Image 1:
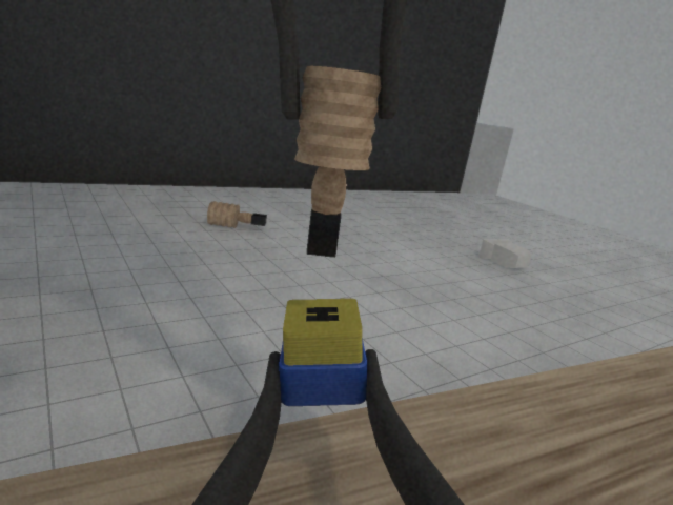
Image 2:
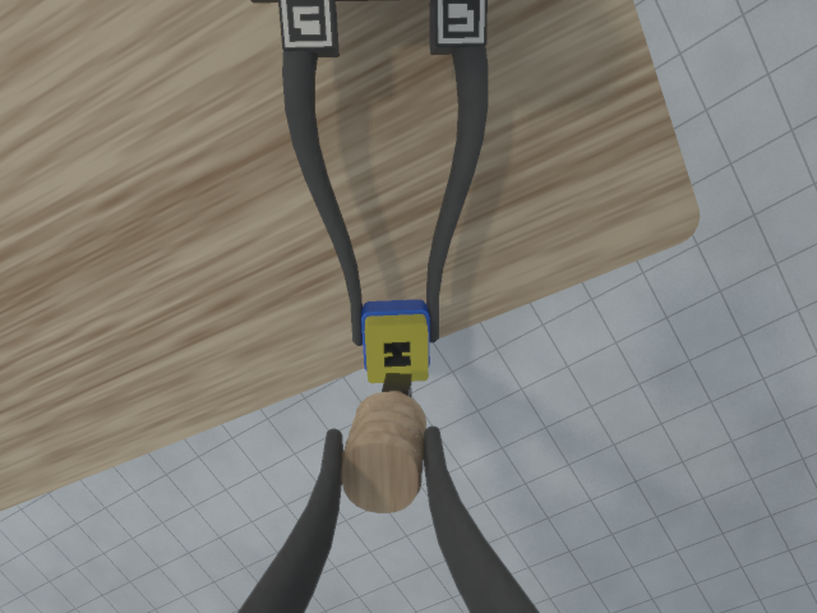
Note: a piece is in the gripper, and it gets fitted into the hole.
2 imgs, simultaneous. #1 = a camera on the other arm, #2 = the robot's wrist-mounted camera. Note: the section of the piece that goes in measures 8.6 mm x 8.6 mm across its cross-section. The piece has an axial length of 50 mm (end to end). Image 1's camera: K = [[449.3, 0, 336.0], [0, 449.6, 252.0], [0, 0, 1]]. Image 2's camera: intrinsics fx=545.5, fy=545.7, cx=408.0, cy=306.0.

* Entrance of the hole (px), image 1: (322, 314)
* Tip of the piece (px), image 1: (321, 251)
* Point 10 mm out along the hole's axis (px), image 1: (321, 283)
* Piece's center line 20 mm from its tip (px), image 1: (329, 184)
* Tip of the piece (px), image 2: (399, 384)
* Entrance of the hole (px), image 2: (397, 354)
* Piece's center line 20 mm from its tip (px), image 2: (392, 415)
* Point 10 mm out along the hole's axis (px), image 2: (398, 366)
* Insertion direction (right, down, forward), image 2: [-0.05, -0.34, 0.94]
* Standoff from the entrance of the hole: 19.6 mm
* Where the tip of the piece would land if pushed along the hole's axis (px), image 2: (397, 358)
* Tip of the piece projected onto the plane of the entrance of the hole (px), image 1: (322, 311)
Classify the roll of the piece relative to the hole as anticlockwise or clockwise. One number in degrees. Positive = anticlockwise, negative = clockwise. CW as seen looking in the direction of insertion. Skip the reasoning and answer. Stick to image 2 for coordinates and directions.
-1.6
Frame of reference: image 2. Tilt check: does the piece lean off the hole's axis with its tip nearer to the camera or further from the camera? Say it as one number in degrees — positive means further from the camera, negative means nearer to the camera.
+0.5
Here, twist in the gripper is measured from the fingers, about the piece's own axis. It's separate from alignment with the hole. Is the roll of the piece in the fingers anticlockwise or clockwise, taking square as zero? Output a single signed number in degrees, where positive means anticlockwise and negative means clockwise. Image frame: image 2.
0.0
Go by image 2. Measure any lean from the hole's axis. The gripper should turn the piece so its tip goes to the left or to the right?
So the tip goes to the left.
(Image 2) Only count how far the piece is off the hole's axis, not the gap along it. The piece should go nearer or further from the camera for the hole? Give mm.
Nearer, 1.8 mm.
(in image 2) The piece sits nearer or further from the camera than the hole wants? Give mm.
Further, 1.8 mm.
